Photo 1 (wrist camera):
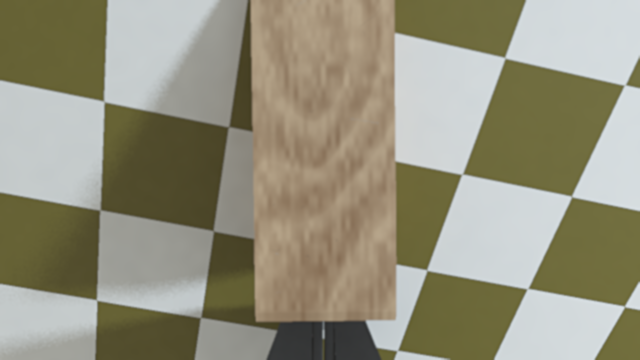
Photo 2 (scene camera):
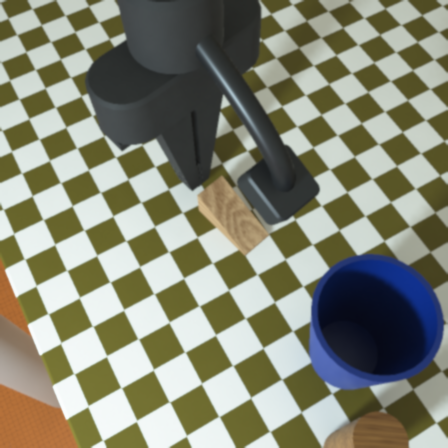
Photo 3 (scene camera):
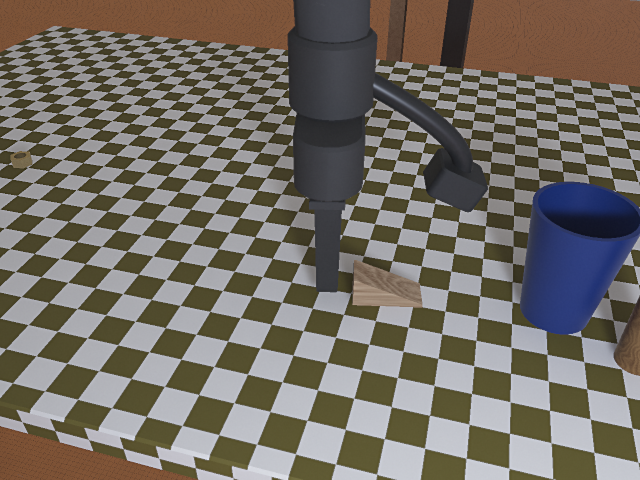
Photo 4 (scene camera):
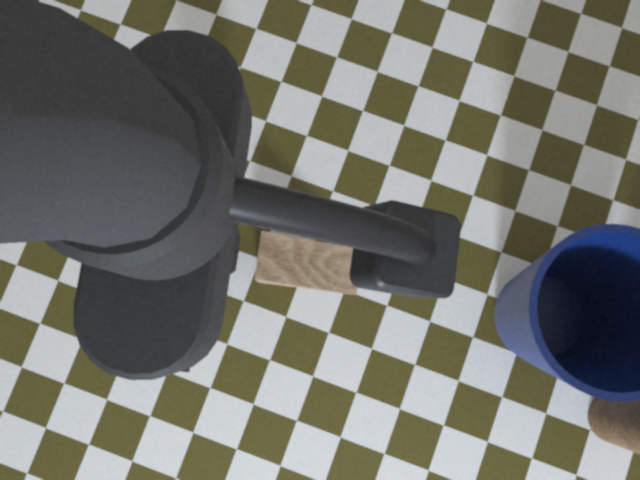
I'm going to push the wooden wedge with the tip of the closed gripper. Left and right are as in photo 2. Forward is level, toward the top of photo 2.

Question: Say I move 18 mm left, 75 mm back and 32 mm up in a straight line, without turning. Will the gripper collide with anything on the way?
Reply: Yes.
